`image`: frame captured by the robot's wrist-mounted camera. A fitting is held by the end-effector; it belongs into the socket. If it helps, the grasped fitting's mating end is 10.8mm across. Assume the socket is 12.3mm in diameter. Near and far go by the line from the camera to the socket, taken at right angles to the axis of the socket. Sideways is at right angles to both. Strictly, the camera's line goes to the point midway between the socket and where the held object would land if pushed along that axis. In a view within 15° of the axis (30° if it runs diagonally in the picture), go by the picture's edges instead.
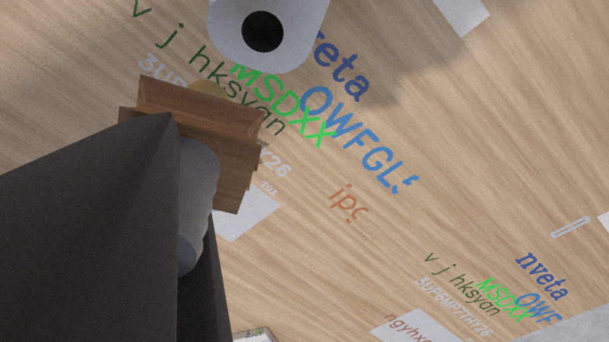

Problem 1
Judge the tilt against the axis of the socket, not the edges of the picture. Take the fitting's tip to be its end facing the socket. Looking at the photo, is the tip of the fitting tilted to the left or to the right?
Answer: To the left.
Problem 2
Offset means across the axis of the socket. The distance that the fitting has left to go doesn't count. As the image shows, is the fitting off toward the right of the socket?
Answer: No
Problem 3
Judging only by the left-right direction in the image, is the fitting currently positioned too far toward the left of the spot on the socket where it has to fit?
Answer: Yes
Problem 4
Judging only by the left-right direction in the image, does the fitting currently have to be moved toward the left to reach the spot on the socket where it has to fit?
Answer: No
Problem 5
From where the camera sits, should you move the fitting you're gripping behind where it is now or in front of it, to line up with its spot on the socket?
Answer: In front
